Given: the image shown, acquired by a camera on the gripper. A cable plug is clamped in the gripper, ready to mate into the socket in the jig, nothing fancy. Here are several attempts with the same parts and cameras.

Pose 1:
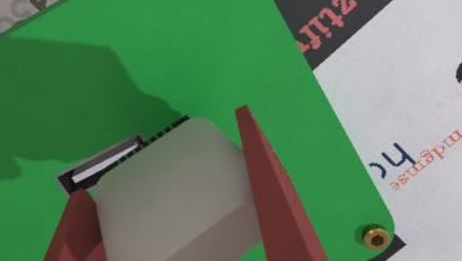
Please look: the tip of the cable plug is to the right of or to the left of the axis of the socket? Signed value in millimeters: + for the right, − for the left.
+9

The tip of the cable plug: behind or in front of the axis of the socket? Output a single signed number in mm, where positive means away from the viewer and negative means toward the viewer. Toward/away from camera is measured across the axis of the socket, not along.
-9

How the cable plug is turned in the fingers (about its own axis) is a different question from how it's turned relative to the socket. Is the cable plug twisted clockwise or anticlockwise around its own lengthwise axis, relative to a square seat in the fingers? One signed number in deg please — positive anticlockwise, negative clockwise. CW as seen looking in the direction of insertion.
-3

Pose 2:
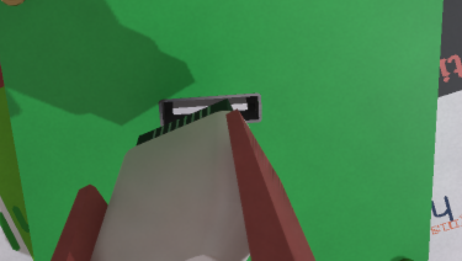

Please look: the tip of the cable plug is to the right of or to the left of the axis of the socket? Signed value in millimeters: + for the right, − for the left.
-5

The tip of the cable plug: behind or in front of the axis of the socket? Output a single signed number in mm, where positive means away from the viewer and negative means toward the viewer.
0

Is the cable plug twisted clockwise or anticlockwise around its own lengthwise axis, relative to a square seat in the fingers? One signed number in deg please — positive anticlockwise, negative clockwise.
-2

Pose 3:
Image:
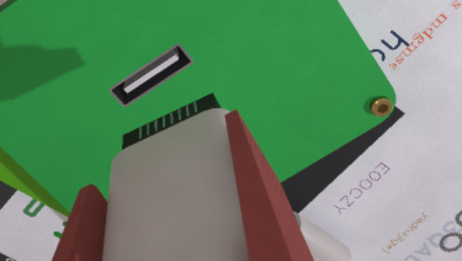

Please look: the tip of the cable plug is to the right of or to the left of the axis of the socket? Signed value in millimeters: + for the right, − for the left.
+5

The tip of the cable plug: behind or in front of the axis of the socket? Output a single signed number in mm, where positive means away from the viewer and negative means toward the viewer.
-3

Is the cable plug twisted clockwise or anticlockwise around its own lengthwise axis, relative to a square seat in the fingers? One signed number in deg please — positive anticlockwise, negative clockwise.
-3

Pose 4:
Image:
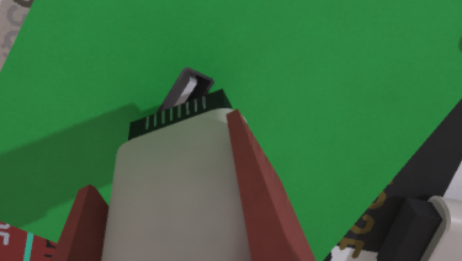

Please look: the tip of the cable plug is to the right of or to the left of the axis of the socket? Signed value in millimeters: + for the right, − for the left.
+1

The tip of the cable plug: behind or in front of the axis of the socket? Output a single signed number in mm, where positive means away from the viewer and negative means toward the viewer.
-2

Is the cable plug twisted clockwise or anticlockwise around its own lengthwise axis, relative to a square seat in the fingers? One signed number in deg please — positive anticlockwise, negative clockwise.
-4

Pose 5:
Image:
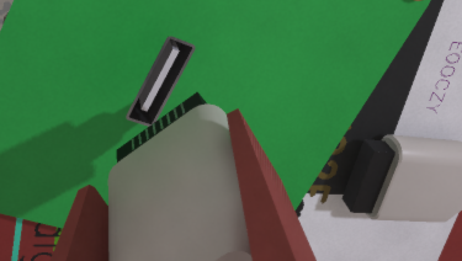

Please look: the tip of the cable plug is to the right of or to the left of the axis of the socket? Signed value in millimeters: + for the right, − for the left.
-1

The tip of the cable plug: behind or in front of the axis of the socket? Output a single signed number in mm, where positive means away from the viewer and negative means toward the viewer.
+4

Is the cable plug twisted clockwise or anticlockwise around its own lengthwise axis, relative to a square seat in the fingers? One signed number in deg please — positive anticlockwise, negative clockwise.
+5

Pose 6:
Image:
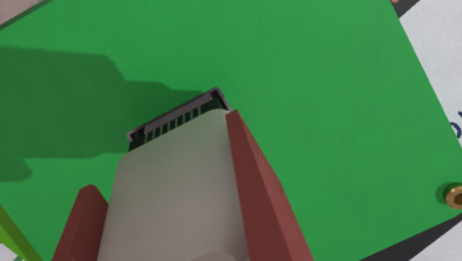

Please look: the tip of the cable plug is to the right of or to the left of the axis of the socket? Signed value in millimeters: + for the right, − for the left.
0

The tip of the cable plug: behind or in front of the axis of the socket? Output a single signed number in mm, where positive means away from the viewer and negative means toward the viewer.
0

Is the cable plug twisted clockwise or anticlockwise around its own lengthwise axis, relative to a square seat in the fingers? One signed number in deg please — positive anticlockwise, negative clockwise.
0

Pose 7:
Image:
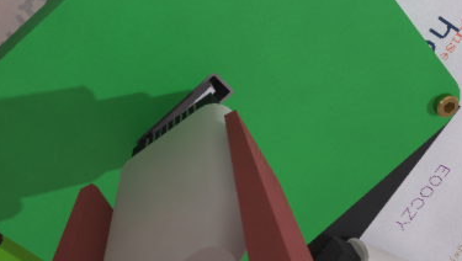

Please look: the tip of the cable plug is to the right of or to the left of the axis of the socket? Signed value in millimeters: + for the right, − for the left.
-2

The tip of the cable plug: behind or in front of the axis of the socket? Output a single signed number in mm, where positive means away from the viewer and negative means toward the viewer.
+1

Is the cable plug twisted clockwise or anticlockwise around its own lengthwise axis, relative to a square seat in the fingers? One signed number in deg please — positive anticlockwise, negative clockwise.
+9

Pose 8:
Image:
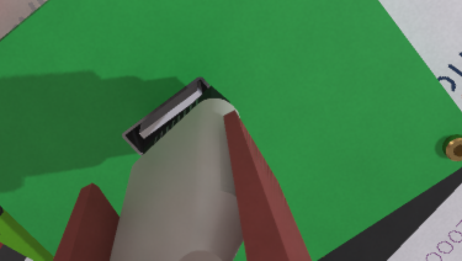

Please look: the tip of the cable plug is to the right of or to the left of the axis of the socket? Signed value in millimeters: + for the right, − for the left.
+3

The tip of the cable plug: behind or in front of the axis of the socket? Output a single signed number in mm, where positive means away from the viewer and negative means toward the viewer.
-1

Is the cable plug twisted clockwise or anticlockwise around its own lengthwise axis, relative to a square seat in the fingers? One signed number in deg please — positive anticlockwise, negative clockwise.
+18
